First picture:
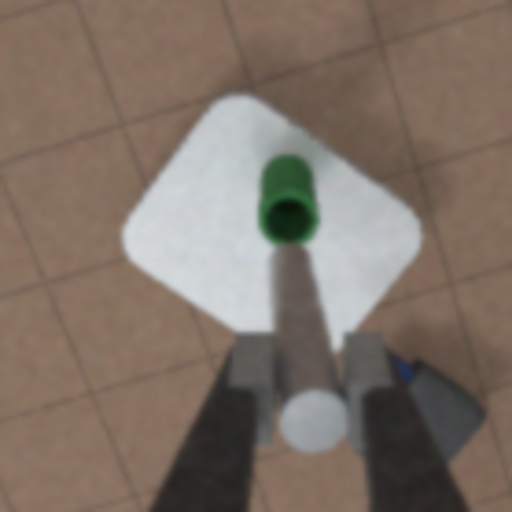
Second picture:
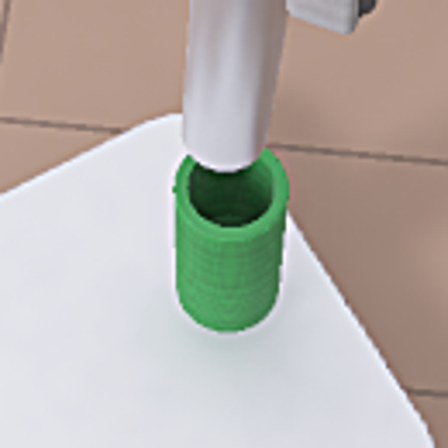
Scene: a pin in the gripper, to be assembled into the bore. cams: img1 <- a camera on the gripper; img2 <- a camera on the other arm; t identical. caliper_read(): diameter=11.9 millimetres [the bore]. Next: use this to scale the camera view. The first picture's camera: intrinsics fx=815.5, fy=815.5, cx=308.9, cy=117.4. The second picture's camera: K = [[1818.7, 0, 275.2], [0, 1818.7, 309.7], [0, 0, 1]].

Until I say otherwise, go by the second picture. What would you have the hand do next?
Swing the pin's rear end 2° to the left, pivoting on its tip. Shift the pin 1.1 mm to the right and 2.6 mm away from the viewer. Then push it straight in.
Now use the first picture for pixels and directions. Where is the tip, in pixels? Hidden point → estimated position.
[290, 265]
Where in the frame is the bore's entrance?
[288, 220]
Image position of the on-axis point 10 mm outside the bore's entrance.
[289, 235]
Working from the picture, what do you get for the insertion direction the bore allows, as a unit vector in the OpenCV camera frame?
[-0.04, -0.22, 0.97]
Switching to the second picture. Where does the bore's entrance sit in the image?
[231, 187]
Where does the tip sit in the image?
[224, 131]
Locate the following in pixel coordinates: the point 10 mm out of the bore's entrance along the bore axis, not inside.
[232, 153]
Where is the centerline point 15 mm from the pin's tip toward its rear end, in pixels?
[231, 73]
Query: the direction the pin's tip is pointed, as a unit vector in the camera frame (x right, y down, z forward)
[-0.08, 0.35, 0.93]
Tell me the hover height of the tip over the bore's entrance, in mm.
21.1 mm
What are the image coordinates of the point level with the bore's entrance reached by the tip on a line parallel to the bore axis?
[222, 204]
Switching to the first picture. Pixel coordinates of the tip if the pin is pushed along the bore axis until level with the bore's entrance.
[288, 231]
